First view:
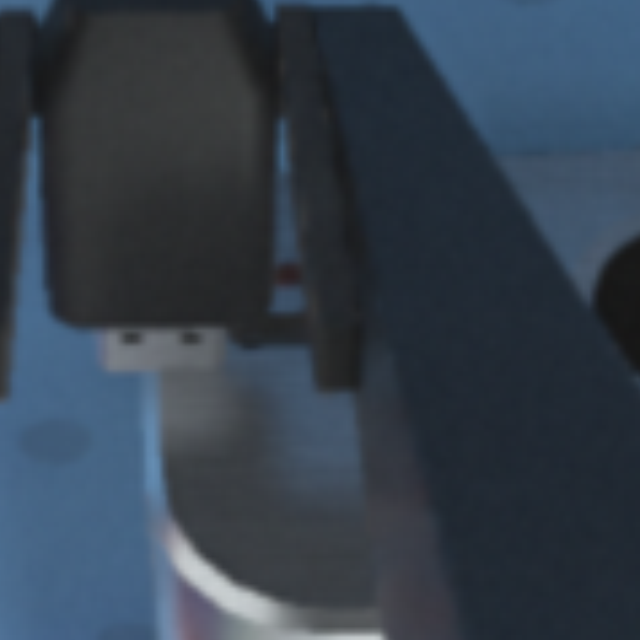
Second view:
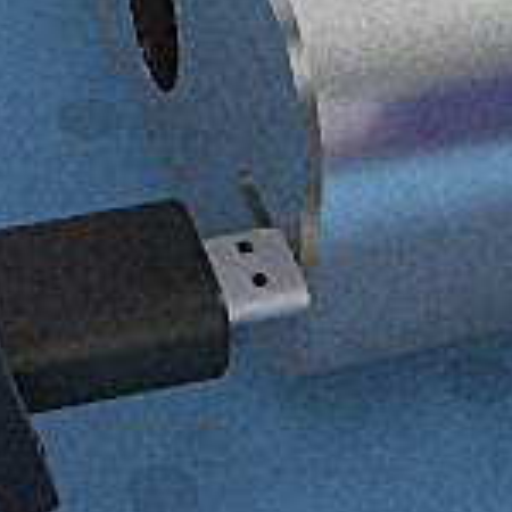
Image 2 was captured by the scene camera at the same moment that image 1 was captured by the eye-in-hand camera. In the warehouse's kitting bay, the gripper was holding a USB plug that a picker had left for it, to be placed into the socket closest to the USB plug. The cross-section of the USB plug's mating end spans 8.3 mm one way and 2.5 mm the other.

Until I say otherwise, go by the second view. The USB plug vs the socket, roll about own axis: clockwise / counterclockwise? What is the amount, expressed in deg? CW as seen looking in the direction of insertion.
0 degrees
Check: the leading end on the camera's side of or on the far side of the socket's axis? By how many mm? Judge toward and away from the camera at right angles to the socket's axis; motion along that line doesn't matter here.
camera's side, 7.5 mm
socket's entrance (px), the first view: [293, 328]
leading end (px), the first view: [161, 356]
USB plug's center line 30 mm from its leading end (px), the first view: [155, 20]
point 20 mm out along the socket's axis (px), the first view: [287, 115]
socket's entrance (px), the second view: [259, 212]
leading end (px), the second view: [294, 268]
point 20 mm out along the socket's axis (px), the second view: [5, 264]
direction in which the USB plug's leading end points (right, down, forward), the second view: [0.96, -0.14, 0.23]
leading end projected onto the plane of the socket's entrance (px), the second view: [298, 267]
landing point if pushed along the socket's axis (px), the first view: [161, 359]
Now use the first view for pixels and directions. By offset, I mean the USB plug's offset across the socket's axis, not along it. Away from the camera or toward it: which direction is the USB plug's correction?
Away from the camera.
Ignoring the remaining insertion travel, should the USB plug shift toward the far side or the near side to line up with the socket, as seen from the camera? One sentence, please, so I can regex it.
It should shift toward the far side.
